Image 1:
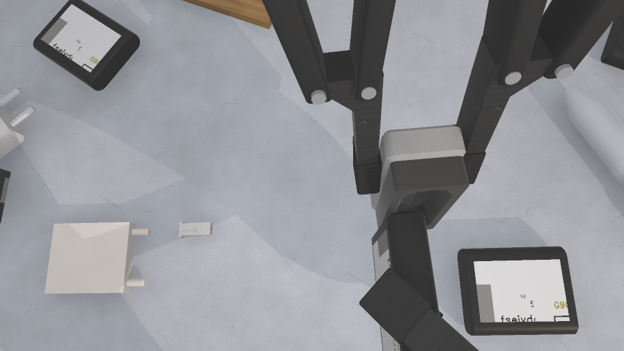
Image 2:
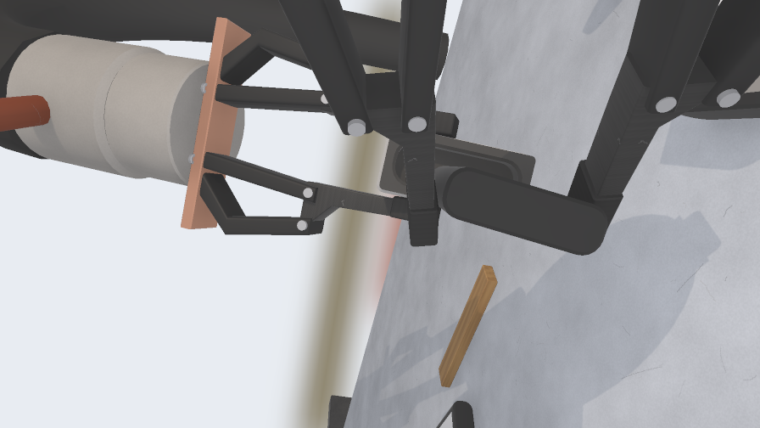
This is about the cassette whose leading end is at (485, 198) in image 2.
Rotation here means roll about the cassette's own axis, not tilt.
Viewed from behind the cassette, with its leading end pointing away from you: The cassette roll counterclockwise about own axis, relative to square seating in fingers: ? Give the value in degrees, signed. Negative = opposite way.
-21

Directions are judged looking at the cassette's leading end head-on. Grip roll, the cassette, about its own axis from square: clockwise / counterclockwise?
Counterclockwise

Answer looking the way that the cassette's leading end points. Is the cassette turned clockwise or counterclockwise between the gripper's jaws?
Clockwise

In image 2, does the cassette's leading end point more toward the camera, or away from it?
Away

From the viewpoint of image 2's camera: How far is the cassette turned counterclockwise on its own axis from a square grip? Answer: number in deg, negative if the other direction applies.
-21
